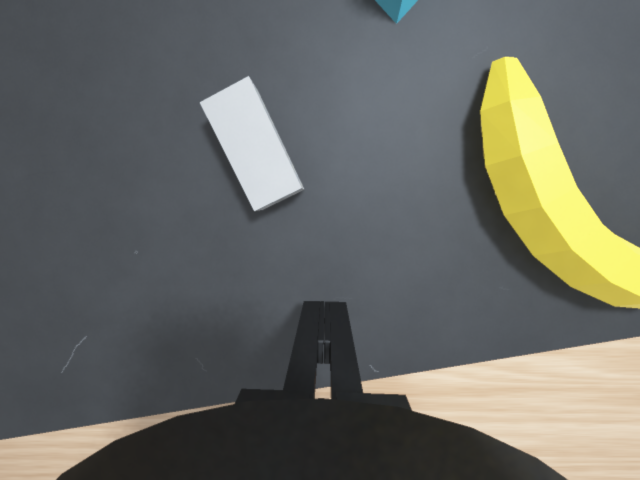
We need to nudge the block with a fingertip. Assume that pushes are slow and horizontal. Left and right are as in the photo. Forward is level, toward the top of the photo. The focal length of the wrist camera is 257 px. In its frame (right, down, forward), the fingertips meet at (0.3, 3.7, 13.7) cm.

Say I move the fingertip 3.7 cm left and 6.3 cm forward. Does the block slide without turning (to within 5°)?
No

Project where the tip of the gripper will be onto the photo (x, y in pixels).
(251, 188)

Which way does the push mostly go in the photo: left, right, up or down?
up

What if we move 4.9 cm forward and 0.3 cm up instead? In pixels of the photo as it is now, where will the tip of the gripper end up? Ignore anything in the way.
(324, 216)

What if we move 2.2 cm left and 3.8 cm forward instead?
(282, 238)
